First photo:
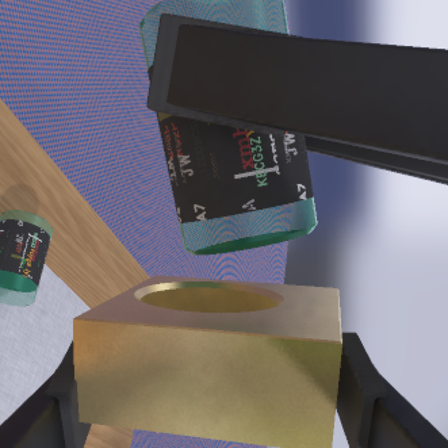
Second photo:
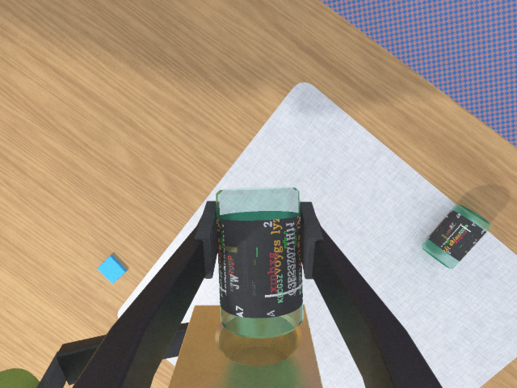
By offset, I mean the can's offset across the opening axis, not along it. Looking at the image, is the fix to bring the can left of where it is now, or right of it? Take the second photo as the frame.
The fix is to bring it left.
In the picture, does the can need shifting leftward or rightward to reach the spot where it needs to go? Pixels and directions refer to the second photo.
It needs shifting leftward.
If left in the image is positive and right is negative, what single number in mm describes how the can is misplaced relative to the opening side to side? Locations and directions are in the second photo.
-2.2 mm
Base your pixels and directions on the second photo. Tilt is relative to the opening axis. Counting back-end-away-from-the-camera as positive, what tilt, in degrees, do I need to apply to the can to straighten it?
-13.2 degrees
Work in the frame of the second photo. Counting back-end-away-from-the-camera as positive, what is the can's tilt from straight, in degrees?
13.2 degrees
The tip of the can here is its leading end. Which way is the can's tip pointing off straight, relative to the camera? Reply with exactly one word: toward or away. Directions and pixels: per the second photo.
toward
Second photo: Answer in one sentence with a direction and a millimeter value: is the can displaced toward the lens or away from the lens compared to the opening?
It is displaced 12.7 mm toward the lens.
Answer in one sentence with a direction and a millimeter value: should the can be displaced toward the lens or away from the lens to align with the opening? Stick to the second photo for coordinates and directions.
It should be displaced 12.7 mm away from the lens.
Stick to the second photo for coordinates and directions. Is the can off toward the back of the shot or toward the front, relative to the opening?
Toward the front
